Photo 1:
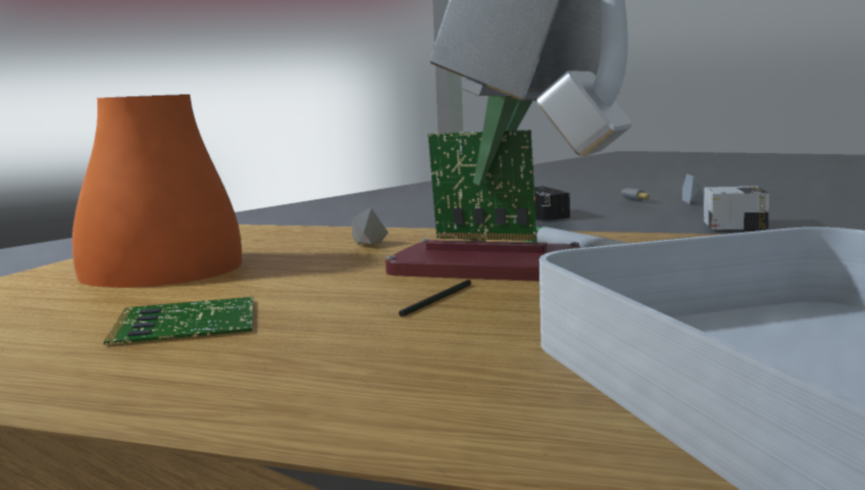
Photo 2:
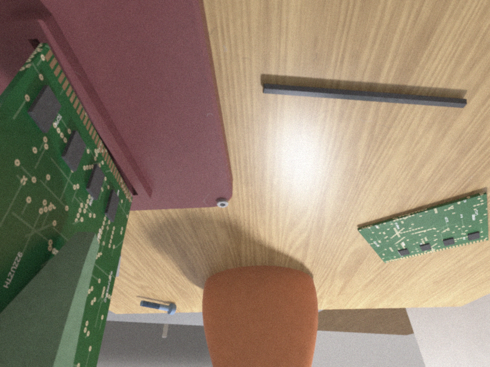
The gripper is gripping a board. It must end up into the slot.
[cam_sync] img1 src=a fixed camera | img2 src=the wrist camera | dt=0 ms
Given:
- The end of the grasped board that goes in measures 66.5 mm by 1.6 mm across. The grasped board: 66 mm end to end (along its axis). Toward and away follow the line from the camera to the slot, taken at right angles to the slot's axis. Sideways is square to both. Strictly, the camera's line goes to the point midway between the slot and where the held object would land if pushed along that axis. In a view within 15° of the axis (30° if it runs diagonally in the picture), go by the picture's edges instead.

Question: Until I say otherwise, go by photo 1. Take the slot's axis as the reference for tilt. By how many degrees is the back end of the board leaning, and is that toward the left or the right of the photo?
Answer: 2°, toward the left.
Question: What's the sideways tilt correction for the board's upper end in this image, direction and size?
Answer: Right, 2°
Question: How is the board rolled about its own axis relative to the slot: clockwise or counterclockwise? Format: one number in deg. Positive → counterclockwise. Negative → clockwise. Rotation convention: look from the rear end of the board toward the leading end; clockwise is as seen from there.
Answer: -5
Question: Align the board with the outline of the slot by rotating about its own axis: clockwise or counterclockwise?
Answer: Counterclockwise
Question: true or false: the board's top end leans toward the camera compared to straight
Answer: true
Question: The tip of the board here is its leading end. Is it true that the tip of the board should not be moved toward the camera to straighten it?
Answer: No
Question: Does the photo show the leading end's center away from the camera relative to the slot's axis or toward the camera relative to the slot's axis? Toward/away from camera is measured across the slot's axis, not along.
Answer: Toward
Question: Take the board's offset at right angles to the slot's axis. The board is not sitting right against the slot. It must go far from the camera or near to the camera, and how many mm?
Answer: Far from the camera, by 1.8 mm.
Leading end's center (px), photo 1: (485, 239)
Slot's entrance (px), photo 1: (485, 242)
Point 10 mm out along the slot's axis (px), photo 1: (484, 226)
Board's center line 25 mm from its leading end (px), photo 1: (482, 199)
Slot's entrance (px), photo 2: (98, 138)
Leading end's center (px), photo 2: (99, 142)
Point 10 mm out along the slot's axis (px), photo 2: (88, 160)
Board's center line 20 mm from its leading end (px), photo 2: (83, 190)
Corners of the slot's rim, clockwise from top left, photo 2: (28, 40), (38, 40), (138, 194), (132, 194)
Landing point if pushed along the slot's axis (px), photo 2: (102, 137)
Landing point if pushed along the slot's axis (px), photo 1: (485, 243)
